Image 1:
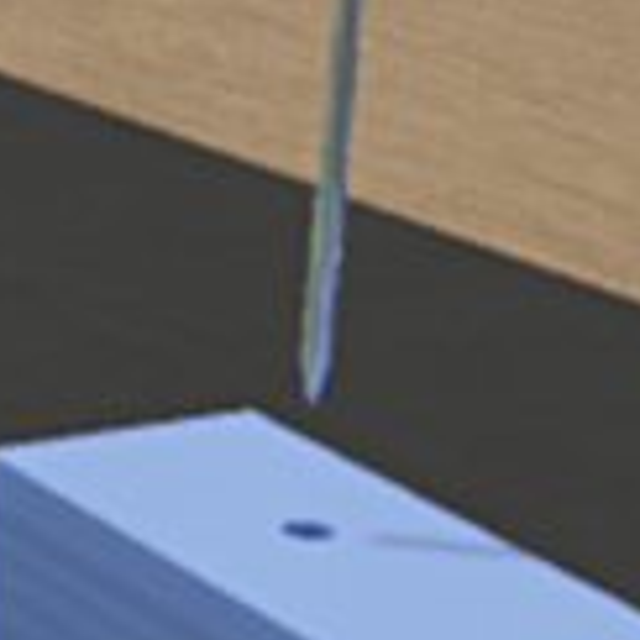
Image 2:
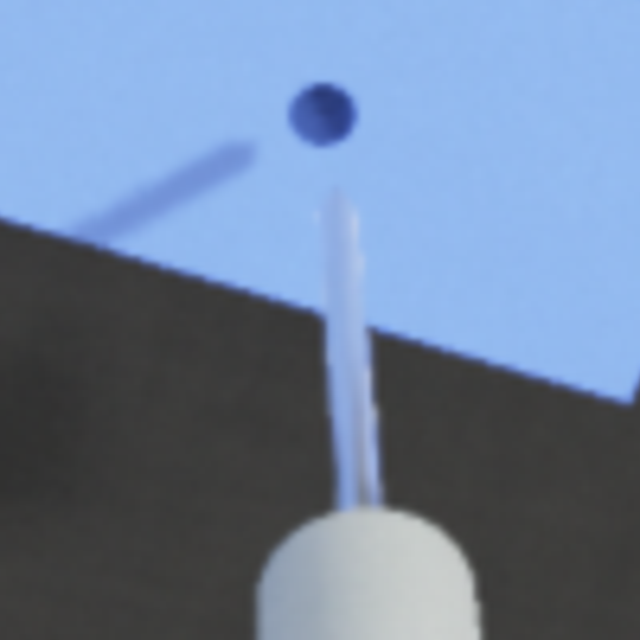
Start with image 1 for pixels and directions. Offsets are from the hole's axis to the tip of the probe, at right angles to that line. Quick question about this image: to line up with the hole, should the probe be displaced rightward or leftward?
It should be displaced rightward.
